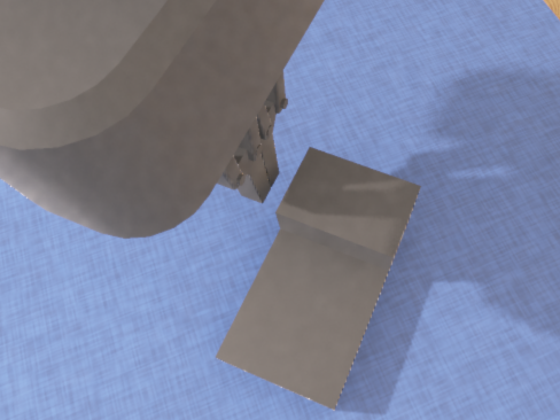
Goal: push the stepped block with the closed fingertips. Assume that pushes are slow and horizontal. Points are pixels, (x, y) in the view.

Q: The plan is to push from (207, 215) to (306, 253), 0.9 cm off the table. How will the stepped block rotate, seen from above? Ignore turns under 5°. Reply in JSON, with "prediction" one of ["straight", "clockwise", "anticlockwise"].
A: {"prediction": "straight"}
